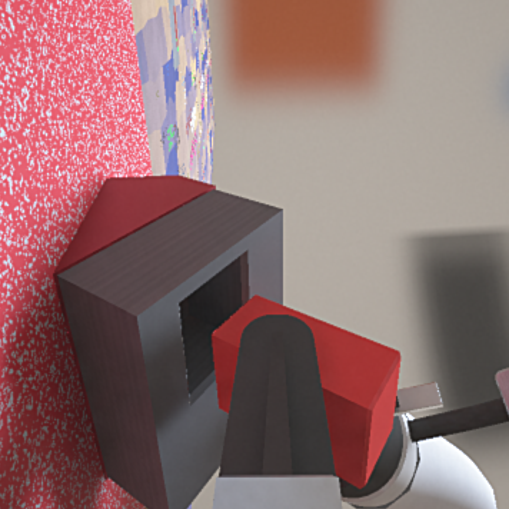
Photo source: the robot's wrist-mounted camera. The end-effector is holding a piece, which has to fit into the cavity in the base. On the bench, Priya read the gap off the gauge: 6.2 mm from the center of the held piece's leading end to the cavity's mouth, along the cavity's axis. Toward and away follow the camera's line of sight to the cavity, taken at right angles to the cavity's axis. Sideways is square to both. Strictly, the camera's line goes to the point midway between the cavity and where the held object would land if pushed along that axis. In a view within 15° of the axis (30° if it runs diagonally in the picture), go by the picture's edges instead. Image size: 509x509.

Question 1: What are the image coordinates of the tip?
(235, 349)

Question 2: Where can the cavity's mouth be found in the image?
(219, 326)

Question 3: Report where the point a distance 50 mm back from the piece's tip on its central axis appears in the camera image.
(382, 419)

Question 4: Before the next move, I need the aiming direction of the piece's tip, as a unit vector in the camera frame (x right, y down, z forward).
[-0.84, -0.22, 0.50]

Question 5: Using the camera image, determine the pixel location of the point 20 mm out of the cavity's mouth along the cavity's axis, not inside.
(271, 350)

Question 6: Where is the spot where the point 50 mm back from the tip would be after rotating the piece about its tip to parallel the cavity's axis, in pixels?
(382, 421)

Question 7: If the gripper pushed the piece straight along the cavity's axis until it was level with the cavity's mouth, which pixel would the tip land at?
(220, 342)

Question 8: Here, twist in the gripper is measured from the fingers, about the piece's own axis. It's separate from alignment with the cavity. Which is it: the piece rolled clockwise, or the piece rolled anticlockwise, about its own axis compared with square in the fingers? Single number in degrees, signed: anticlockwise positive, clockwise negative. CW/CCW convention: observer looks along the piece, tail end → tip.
0

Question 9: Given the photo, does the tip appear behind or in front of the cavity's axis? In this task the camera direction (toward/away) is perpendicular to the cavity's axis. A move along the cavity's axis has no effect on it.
Behind

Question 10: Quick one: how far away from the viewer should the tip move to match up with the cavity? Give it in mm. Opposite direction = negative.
-4.8

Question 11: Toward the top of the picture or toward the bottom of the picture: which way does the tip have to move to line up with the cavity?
Up

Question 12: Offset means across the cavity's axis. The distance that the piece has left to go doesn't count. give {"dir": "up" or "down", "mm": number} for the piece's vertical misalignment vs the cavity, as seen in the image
{"dir": "down", "mm": 4.4}
